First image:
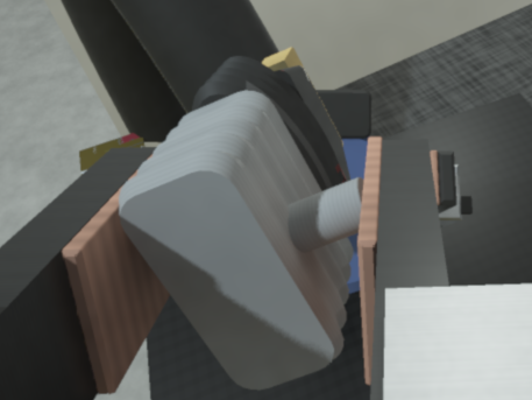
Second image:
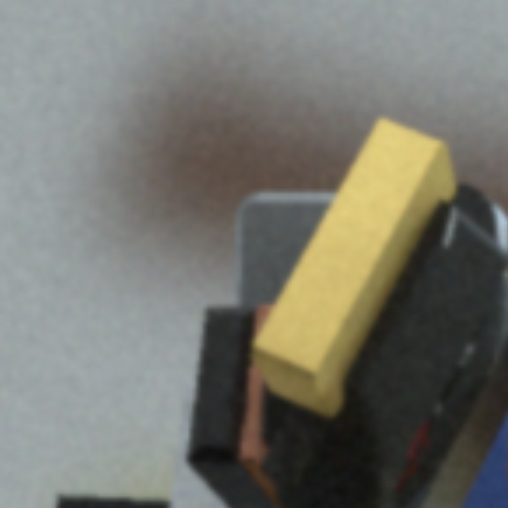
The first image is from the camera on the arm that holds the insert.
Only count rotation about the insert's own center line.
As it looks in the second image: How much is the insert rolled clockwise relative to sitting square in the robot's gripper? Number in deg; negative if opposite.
+22
